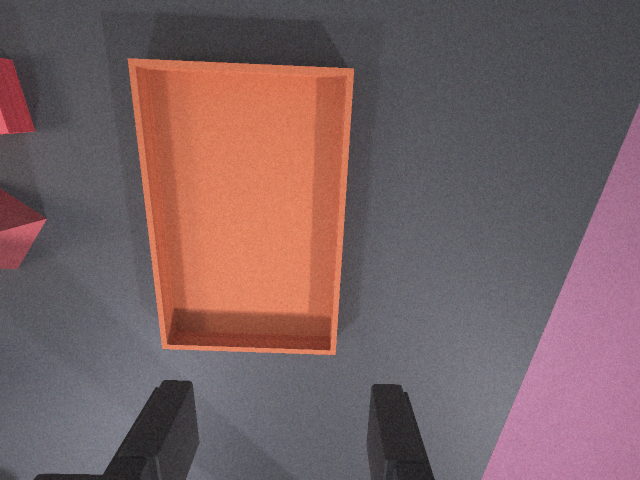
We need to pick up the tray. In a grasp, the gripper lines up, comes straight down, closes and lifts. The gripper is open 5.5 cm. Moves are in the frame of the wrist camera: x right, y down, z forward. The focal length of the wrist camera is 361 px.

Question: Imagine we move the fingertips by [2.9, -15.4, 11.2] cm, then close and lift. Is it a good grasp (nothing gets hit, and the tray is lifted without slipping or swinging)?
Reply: No

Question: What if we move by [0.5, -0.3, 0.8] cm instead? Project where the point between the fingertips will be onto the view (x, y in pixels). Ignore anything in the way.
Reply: [298, 394]

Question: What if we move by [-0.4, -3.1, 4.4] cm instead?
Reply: [283, 297]
